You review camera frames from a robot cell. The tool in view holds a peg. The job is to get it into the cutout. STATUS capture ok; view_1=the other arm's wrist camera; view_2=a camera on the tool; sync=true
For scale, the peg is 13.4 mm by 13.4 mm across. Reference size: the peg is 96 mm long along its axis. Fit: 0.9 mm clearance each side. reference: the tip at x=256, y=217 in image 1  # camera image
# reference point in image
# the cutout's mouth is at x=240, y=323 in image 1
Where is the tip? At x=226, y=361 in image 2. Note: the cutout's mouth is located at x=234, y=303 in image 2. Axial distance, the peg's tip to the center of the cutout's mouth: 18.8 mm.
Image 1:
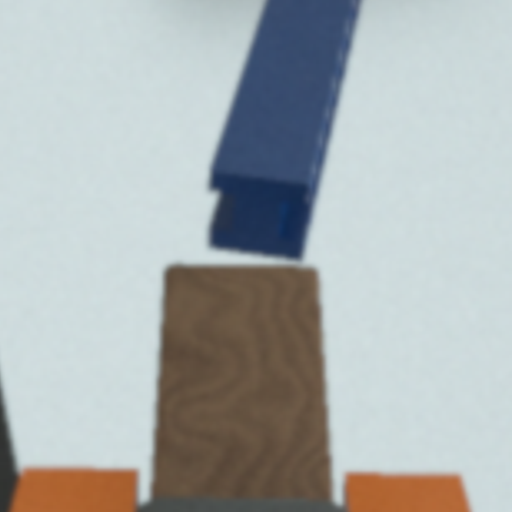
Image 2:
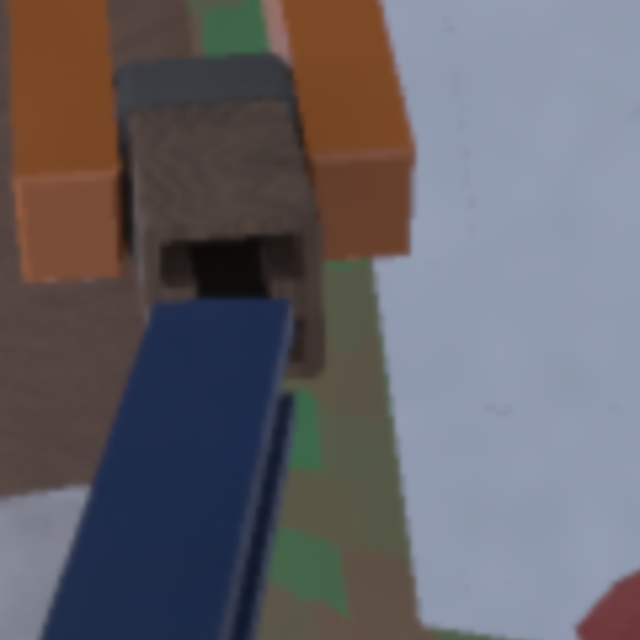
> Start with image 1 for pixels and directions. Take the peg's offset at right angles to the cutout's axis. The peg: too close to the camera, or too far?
Too close

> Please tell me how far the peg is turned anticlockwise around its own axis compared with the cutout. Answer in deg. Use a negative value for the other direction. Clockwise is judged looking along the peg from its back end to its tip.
+1

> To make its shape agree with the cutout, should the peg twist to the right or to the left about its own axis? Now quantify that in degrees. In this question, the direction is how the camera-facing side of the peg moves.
left, 1°

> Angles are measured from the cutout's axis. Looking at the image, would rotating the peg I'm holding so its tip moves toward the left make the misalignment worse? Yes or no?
Yes

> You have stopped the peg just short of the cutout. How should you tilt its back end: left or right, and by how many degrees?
Left, 10°

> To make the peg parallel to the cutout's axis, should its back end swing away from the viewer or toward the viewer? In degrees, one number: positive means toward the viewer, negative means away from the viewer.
-1

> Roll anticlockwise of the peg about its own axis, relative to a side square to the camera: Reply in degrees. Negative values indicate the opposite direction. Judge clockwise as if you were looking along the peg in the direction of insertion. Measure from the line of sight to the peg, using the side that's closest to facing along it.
-10
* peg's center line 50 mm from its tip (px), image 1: x=309, y=24
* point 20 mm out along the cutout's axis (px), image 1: x=240, y=224
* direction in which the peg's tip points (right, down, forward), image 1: [-0.20, 0.64, -0.74]
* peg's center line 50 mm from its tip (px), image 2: x=159, y=622
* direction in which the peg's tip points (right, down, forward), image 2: [0.20, -0.45, 0.87]
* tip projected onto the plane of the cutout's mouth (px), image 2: x=213, y=286
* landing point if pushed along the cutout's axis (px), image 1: x=258, y=310

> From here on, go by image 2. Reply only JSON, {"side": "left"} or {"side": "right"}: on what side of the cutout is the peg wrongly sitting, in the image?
{"side": "left"}

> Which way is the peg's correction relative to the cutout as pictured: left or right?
Right
